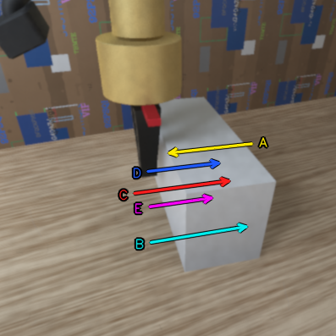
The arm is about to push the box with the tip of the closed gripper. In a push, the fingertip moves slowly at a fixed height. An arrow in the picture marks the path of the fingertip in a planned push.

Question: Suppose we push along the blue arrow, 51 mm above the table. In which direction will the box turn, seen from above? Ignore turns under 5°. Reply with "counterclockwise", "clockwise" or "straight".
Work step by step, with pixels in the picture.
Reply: The push goes from (148, 171) to (218, 163).
In the picture, it goes mostly right.
The center of mass is at (195, 169). Projected to the push's height, it's at (196, 165).
The push's line passes through the center of mass.
Pushing right, through the center of mass, slides it with almost no turn.
Answer: straight
